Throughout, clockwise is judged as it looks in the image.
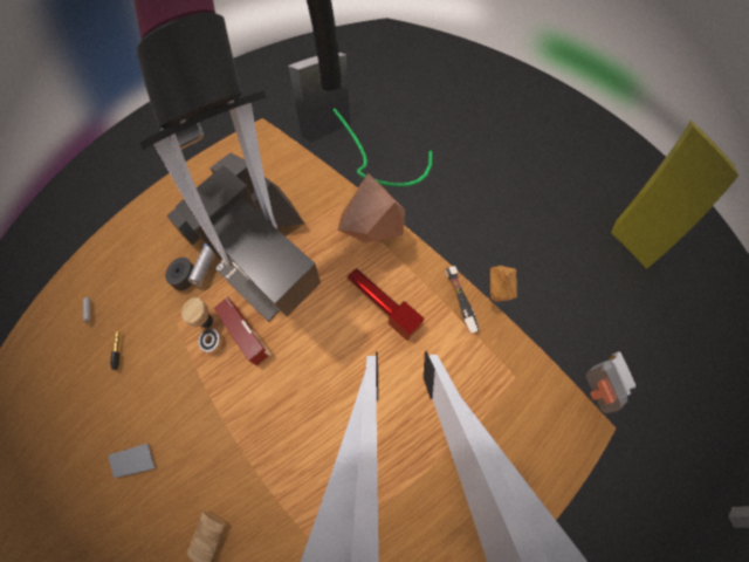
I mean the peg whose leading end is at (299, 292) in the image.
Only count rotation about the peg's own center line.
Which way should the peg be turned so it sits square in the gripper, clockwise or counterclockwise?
clockwise
